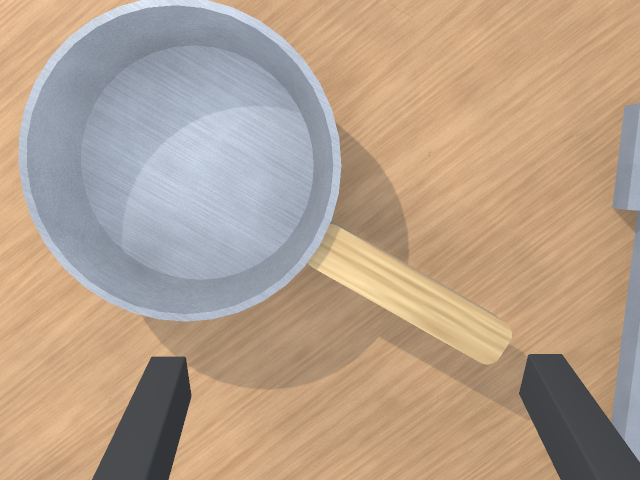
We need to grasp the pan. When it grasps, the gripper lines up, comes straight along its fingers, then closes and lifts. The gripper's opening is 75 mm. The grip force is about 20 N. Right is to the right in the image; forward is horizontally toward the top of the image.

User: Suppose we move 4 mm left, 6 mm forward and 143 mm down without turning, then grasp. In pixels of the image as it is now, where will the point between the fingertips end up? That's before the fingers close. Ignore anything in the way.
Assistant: (324, 250)

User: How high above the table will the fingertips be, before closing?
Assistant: 14 mm

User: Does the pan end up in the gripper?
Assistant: No.

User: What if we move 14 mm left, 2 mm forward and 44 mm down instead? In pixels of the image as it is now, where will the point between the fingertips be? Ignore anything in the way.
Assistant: (299, 314)

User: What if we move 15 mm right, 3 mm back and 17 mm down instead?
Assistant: (411, 362)
